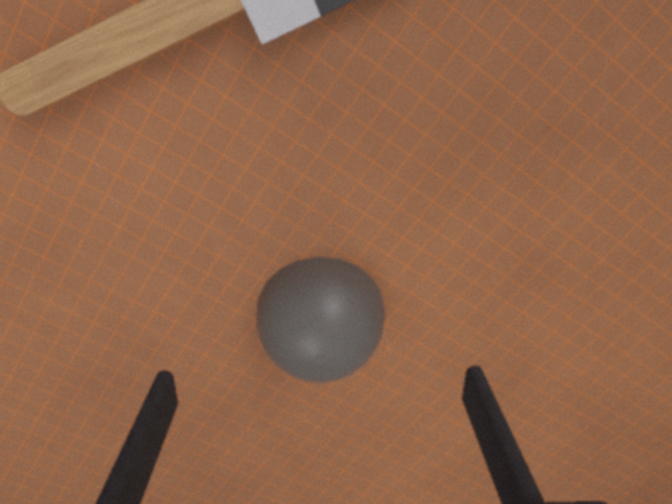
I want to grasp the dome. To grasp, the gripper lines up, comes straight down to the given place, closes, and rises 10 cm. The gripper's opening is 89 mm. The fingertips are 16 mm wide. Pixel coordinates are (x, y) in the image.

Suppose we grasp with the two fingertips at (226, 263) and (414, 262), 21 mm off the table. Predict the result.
The fingers miss it, and close on air.
